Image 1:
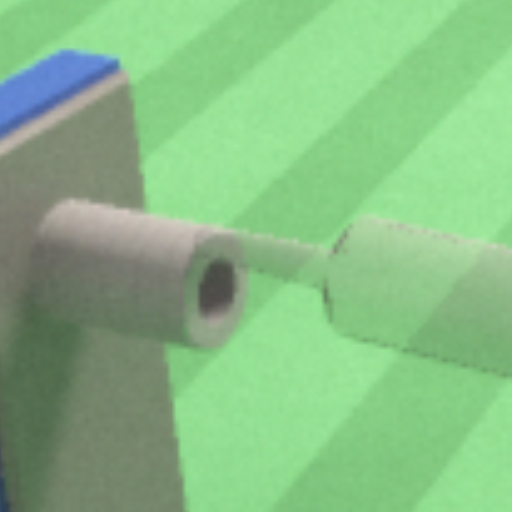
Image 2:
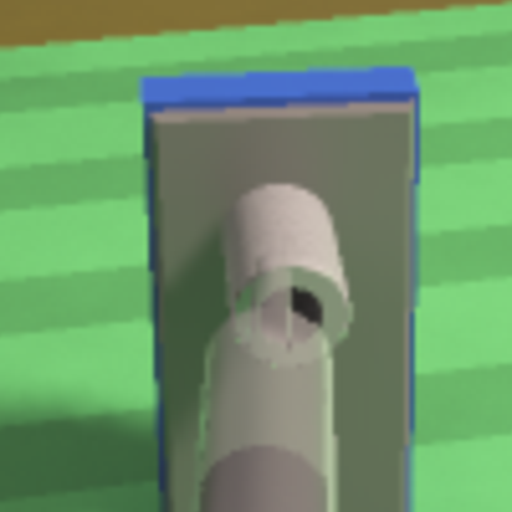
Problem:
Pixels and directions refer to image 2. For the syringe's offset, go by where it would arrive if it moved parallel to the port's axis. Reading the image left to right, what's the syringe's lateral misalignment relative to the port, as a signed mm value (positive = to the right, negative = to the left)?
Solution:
-1 mm

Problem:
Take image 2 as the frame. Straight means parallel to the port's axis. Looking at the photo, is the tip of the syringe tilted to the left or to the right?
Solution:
To the right.

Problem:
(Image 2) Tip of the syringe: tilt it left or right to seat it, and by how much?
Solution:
Left by 5°

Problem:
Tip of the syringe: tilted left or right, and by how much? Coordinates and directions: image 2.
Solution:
Right by 5°

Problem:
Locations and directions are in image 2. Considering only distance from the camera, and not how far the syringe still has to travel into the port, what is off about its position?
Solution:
It is too close to the camera

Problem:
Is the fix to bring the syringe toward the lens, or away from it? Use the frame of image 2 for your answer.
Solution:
Away from the lens, 8 mm.
